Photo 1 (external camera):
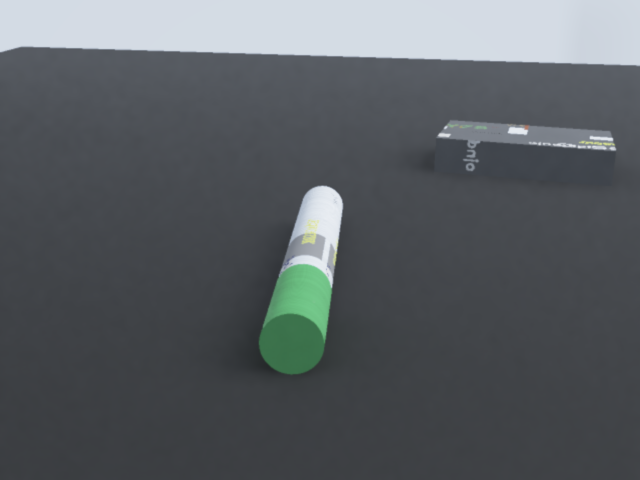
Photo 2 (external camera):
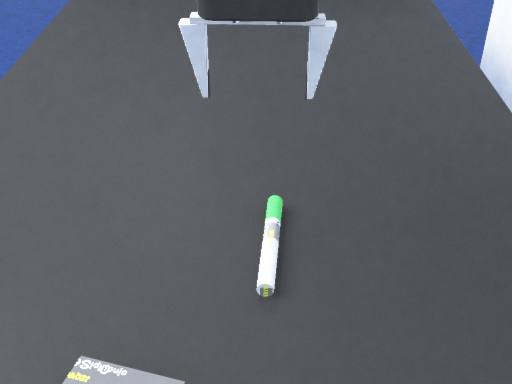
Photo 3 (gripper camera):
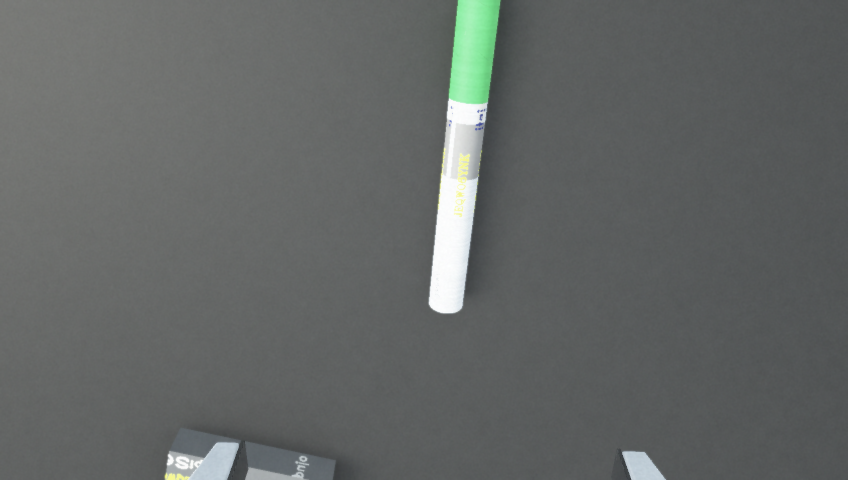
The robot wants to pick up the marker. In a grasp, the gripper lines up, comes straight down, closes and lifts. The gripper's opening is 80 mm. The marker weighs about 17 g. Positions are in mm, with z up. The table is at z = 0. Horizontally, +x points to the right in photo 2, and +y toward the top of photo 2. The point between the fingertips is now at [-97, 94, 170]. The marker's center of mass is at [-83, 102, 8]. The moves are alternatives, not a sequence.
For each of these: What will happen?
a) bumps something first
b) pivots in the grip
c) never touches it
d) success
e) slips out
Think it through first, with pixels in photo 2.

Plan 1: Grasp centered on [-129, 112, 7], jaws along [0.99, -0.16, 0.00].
Open fingertips: [187, 232] and [264, 240]
Their height above the table: 7 mm
Way in: a finger hits the marker at [269, 232].
Answer: a

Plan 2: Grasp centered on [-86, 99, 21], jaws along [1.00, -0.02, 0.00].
Open fingertips: [227, 232] and [308, 233]
Their height above the table: 21 mm
Way in: clear.
Between the pads: nothing. They close 5 mm short of it.
Answer: c
